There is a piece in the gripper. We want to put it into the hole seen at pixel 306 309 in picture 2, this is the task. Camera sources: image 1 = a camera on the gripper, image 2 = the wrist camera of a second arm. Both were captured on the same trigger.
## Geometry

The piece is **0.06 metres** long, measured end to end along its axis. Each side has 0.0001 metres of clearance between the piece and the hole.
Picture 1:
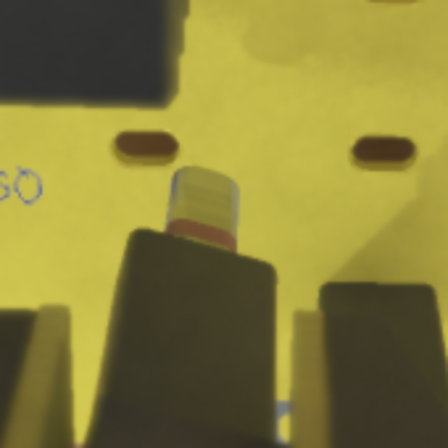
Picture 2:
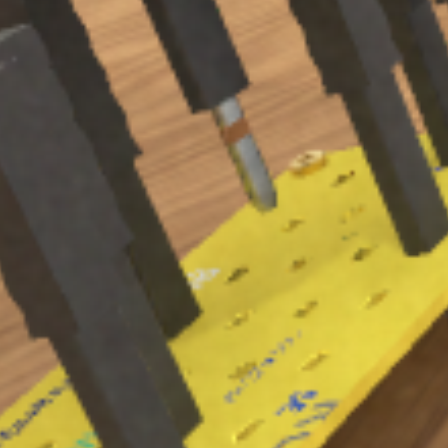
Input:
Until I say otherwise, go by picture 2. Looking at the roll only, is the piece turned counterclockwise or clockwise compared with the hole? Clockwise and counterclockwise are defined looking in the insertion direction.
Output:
clockwise

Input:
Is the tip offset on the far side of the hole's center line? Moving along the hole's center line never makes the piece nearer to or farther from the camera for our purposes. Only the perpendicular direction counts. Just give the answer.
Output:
yes
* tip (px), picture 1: [206, 178]
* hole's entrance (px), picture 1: [145, 149]
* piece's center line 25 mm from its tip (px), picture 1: [187, 376]
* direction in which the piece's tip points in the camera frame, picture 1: [-0.02, -0.50, 0.86]
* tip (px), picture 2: [269, 209]
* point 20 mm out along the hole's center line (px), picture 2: [239, 156]
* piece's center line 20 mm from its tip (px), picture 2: [201, 52]
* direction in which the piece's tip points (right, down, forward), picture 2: [0.36, 0.85, 0.38]
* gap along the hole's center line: 11.6 mm
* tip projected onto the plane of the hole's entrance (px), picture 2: [306, 295]
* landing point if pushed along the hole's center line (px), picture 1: [212, 111]

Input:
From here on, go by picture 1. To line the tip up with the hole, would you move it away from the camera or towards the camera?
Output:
away

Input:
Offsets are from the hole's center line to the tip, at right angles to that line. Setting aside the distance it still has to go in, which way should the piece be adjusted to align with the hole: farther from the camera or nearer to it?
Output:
Farther
